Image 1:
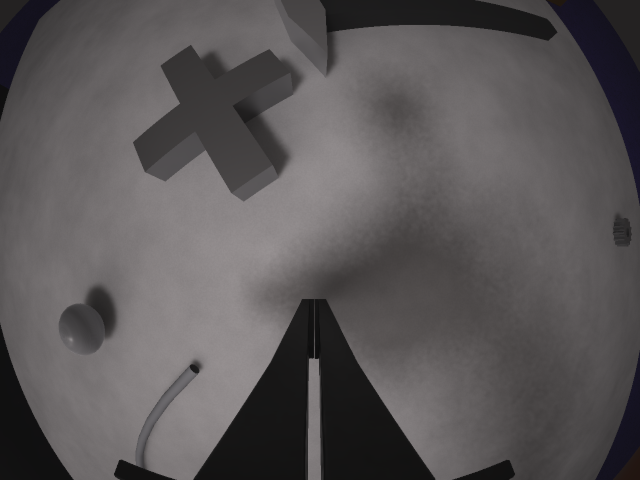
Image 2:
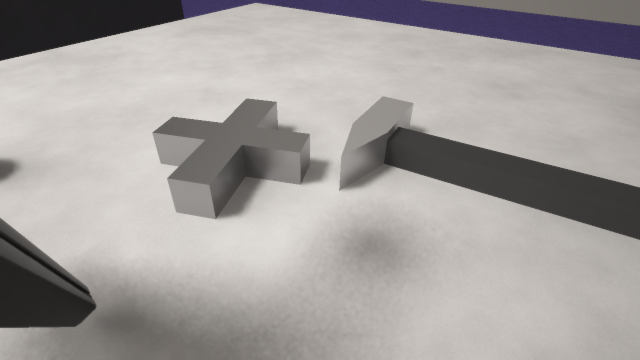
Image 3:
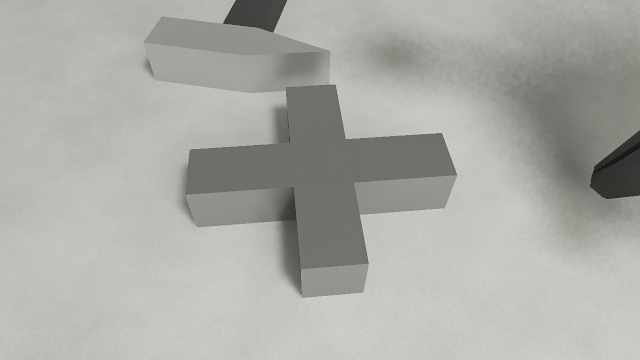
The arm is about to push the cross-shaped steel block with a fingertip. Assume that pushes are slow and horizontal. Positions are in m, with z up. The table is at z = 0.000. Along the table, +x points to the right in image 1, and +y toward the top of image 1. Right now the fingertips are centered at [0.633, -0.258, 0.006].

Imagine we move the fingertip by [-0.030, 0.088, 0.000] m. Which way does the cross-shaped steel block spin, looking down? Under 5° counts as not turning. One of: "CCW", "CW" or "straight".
CCW

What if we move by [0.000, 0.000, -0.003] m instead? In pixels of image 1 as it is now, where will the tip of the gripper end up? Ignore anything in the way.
[314, 303]

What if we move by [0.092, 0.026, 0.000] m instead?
[489, 247]
